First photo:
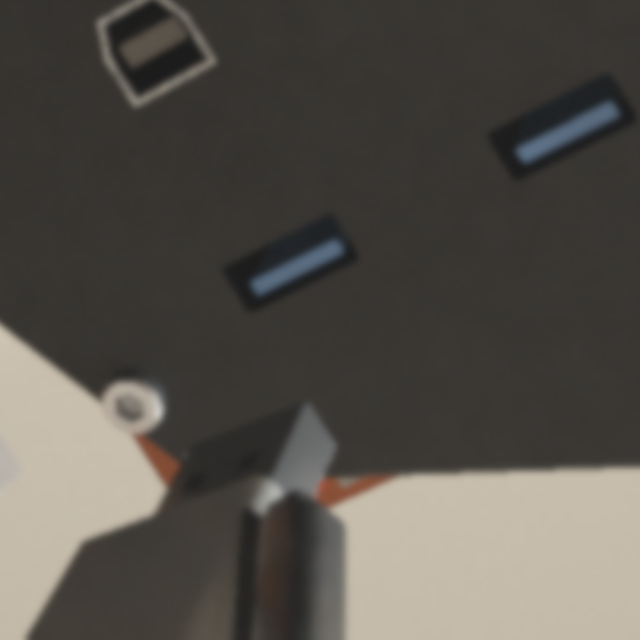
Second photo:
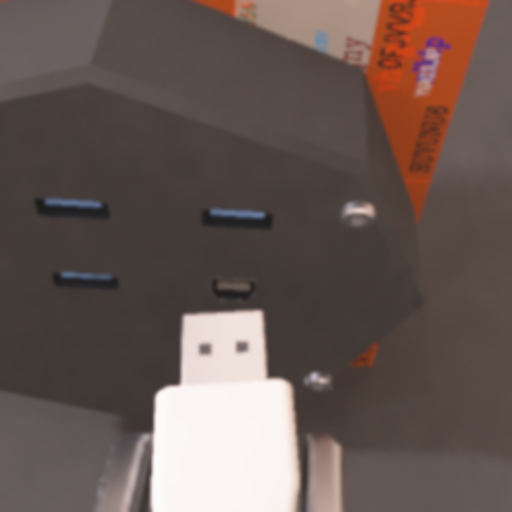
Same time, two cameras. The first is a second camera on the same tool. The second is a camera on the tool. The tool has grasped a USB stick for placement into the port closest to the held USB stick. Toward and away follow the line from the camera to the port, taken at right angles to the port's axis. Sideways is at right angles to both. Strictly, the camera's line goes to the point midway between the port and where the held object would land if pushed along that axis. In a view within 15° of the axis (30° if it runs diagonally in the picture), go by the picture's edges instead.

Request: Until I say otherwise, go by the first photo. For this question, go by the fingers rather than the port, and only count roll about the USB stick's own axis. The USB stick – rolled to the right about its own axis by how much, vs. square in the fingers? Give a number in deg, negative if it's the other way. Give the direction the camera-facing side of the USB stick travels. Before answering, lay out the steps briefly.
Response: Across its leading end, its midline runs from (246, 421) to (277, 467)
Square in the fingers, that would run from (244, 422) to (279, 466)
So it's rolled about 7° to the right
So: +7
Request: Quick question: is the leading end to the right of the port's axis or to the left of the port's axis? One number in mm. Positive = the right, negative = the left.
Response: +3.8
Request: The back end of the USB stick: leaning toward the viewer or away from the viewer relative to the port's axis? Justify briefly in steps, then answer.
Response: Leading end at (262, 444)
10 mm back along its center line: (216, 538)
If it were straight, that would be at (227, 530)
The difference has a component of 13.1 px away from the viewer
At about 11.68 px/mm, that's 13.1 / 11.68 = 1.1 mm
Its back end leans asin(1.1 / 10) = 6° that way, so its leading end points toward the viewer
So: away
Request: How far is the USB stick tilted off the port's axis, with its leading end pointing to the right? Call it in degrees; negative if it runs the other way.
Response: +3
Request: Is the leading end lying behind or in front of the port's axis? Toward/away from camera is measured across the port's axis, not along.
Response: behind
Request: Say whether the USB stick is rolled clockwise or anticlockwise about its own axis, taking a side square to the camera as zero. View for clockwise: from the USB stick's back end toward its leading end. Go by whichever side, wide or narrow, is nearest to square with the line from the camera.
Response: clockwise
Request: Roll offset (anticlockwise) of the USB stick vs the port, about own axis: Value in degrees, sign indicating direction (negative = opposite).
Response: 0
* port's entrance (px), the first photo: (289, 263)
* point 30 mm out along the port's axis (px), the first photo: (195, 472)
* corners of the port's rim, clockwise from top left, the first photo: (219, 268), (331, 211), (362, 259), (248, 315)
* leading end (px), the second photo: (222, 319)
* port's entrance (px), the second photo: (237, 220)
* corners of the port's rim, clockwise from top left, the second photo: (201, 209), (273, 213), (271, 230), (201, 226)
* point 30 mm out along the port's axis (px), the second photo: (218, 391)
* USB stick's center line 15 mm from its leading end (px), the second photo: (224, 420)
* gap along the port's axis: 21.1 mm
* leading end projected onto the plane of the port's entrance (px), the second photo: (235, 205)
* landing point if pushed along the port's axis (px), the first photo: (319, 302)
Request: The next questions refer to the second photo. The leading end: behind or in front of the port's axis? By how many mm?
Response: 4.4 mm in front
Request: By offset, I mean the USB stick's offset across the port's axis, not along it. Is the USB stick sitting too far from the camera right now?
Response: No
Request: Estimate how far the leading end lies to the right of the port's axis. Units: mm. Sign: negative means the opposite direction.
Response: -0.6
